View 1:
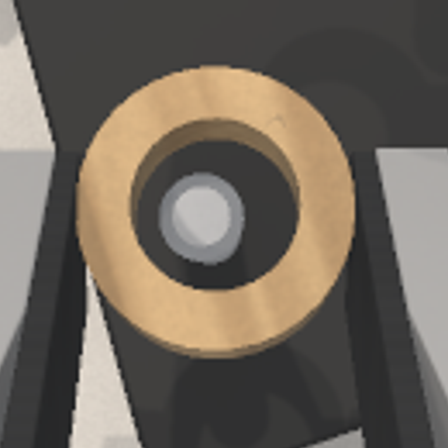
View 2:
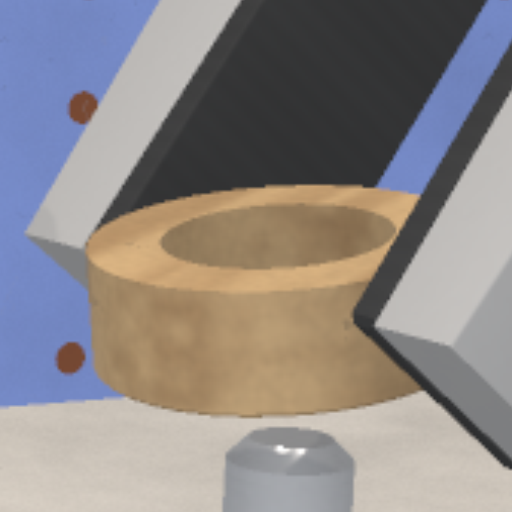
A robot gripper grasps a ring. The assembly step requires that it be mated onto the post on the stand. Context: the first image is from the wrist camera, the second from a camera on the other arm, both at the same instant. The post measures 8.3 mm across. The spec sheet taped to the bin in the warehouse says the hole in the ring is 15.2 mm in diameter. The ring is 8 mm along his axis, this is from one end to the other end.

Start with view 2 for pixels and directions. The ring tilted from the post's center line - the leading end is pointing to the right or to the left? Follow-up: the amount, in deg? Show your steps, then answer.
Leading end at [284, 354]
10 mm back along its center line: [276, 204]
If it were straight, that would be at [293, 200]
The difference has a component of 16.3 px to the left
At about 15.54 px/mm, that's 16.3 / 15.54 = 1.0 mm
Its top leans asin(1.0 / 10) = 6° that way, so its leading end points to the right
Answer: right, 6°
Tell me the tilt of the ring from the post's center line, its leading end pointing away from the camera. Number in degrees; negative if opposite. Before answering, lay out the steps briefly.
If it were straight, the ring would be seen about 78° from end-on
It's seen about 72° from end-on
Its top leans 78 - 72 = 6° nearer to the camera, so its leading end points further from the camera
Answer: +6
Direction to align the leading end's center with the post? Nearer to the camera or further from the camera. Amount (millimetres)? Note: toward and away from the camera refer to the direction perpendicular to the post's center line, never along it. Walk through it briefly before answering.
Leading end at [284, 354], post at [291, 437]
Gap along the axis ≈ 5.1 mm
Pushed straight on, it lands at [280, 431]
Its miss has a component of 5.5 px further from the camera
Scale that way ≈ 3.72 px/mm
Offset = 5.5 / 3.72 = 1.5 mm
Answer: nearer, 1.5 mm
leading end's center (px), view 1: [216, 219]
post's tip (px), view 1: [201, 216]
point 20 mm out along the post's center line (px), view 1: [196, 207]
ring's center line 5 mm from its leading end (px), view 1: [215, 208]
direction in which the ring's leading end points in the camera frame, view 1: [0.03, 0.43, 0.90]
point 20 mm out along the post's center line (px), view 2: [307, 128]
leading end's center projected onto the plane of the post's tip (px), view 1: [217, 221]
